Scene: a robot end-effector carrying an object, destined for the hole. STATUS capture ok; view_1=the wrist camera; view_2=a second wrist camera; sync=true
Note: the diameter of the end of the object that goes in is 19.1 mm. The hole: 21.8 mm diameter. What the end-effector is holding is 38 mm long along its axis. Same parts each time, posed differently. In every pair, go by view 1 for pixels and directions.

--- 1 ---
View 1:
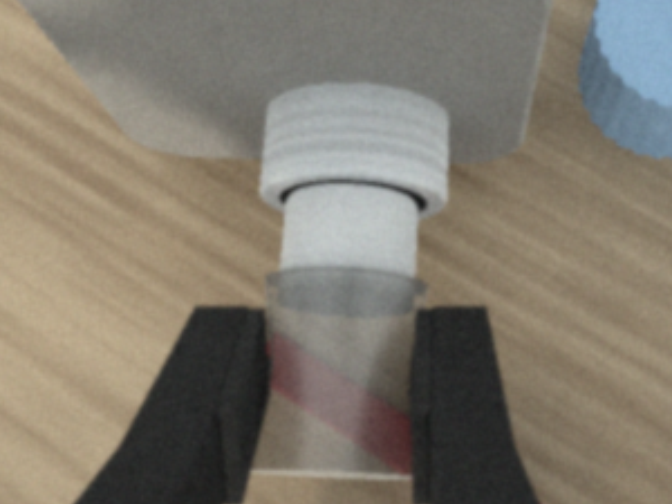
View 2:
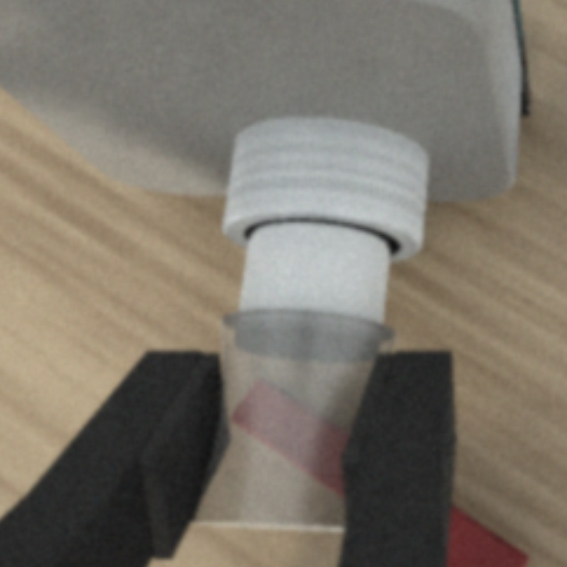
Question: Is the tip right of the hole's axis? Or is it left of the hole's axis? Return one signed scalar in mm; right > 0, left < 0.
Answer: -0.1
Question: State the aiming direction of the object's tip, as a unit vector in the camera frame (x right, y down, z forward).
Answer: [0.04, -0.93, 0.36]

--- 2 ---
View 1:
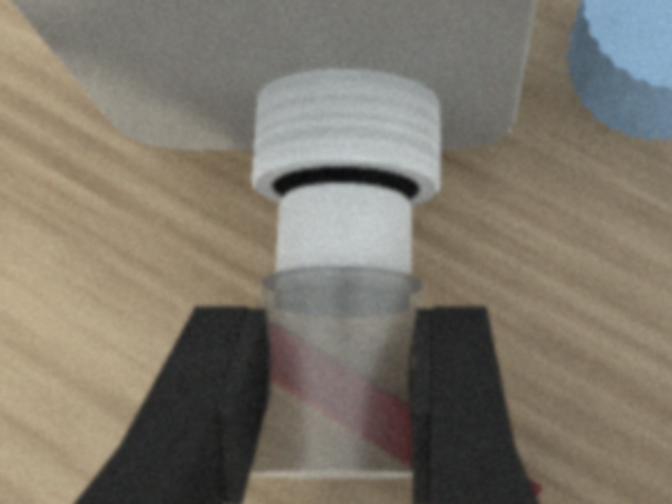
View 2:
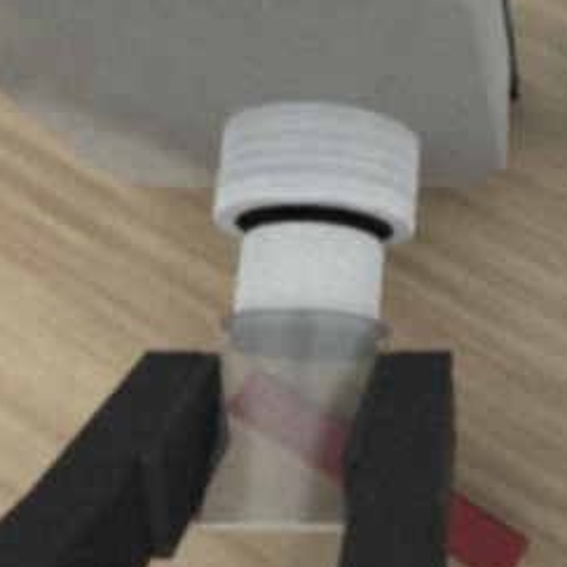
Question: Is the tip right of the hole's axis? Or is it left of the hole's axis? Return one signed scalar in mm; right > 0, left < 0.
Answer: 0.0
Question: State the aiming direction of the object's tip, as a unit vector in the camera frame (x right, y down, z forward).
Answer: [0.00, -0.93, 0.36]

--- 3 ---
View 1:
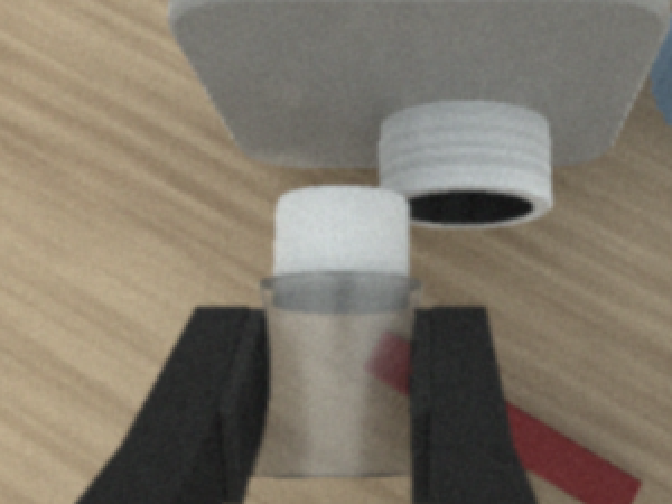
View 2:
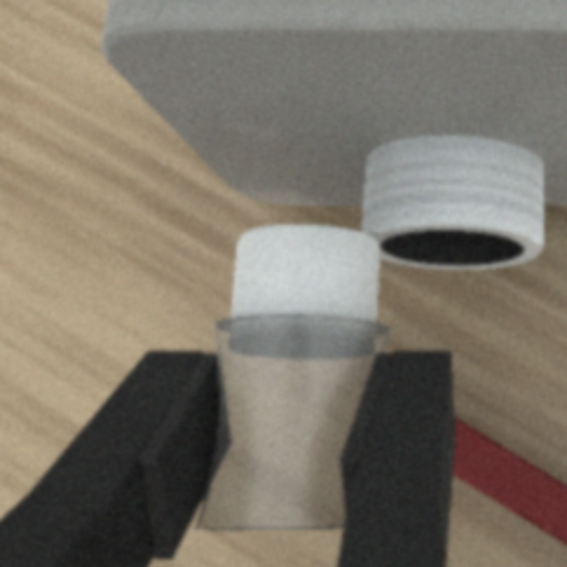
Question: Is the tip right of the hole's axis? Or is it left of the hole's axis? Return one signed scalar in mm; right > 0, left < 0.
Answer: -18.5
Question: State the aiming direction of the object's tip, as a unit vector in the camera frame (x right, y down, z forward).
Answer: [-0.01, -0.95, 0.31]
